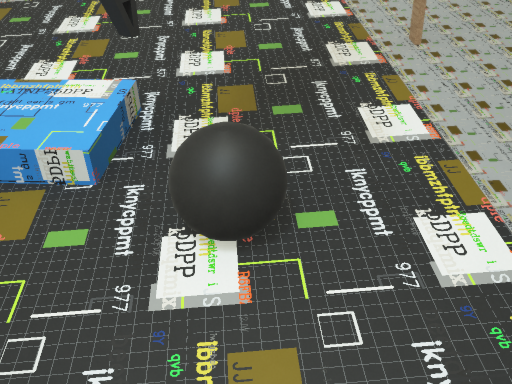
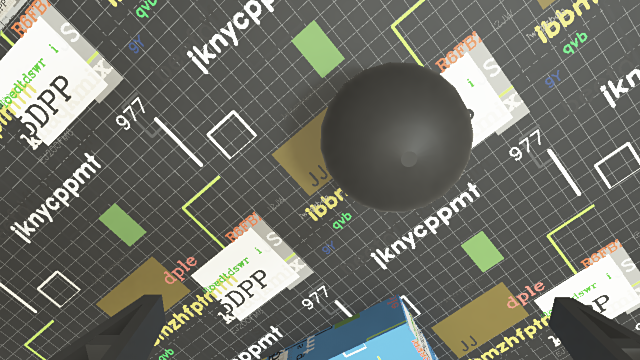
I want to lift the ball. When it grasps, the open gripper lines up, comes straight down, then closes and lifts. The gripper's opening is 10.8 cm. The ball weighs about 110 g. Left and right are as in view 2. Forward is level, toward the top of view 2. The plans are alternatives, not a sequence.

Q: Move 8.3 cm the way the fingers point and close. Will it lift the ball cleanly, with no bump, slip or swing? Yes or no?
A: No

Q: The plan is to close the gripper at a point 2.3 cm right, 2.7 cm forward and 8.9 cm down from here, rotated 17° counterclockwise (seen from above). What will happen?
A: It's held firmly, and lifts cleanly.

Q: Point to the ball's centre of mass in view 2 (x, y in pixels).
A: (394, 138)

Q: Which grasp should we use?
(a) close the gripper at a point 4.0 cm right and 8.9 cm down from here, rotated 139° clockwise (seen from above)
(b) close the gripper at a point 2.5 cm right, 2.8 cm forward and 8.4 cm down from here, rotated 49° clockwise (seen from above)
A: (b)

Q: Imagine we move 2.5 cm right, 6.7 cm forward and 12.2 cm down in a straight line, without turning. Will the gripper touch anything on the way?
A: No.

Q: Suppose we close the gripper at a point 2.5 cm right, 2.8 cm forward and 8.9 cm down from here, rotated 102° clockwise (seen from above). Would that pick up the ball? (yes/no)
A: yes

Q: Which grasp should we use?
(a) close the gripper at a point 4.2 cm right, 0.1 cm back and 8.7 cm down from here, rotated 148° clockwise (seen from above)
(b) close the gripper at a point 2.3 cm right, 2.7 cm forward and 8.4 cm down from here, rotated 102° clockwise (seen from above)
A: (b)

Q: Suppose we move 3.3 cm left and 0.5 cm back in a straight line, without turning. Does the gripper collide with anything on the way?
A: No.

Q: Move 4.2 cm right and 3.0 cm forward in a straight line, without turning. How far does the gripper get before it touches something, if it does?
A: All the way
